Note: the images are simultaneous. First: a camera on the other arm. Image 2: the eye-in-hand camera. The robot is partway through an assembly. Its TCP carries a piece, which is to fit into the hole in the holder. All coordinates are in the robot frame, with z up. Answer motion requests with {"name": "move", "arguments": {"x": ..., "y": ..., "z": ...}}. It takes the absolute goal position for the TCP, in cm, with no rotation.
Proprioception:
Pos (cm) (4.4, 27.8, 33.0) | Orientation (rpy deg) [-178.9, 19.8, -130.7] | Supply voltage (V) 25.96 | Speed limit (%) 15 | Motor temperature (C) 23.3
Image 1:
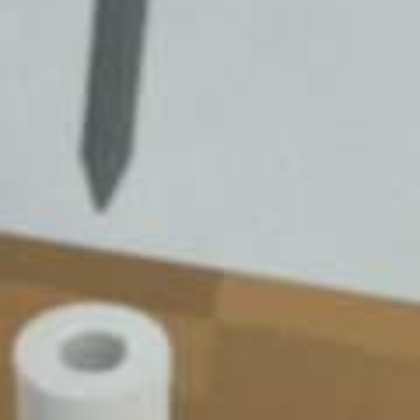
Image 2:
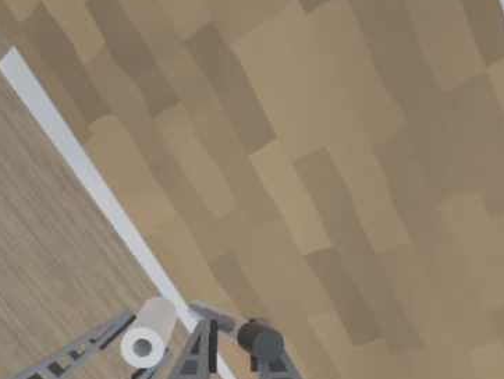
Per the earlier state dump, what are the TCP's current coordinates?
(4.4, 27.8, 33.0)
